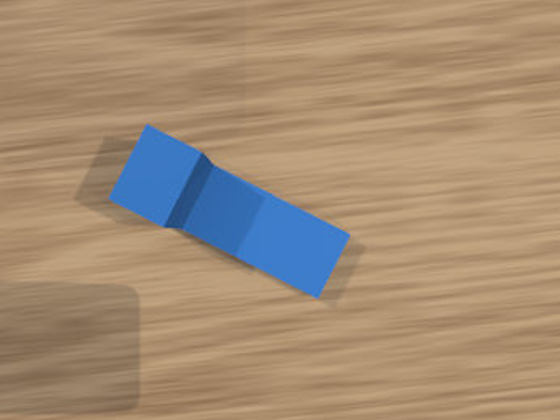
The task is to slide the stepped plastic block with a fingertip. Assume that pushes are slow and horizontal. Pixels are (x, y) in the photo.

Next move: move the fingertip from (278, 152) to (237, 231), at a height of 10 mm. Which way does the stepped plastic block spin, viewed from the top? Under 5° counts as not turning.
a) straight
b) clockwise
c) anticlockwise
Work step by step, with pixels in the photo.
In the photo, it goes mostly down.
The center of mass is at (213, 204).
The push's line passes right of the center of mass.
Pushing down, right of the center of mass, turns it clockwise.
Answer: b
